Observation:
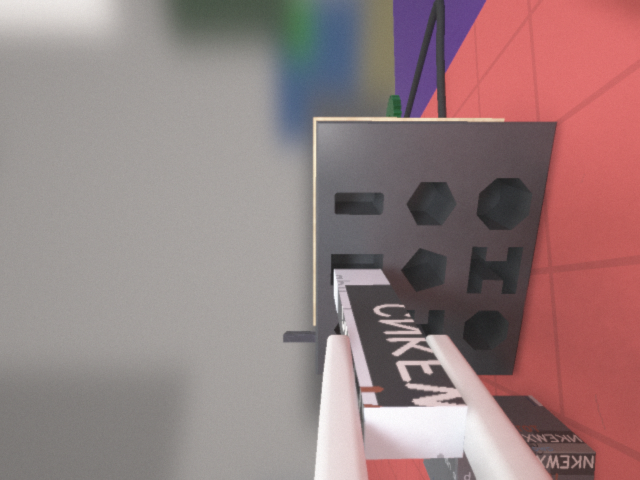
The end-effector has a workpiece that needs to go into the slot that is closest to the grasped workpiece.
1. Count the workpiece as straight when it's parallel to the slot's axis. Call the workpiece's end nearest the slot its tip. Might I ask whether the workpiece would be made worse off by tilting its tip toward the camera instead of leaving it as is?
No
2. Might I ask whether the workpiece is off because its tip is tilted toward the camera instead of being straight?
No
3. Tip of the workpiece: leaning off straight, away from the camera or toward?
Away
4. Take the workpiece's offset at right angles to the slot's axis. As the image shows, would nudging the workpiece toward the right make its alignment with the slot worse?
No
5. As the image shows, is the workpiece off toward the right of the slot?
No
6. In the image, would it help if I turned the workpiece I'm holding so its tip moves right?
Yes
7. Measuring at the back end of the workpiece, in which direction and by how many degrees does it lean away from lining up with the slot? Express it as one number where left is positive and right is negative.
-3°
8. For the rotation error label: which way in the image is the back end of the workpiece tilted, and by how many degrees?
Right, 3°
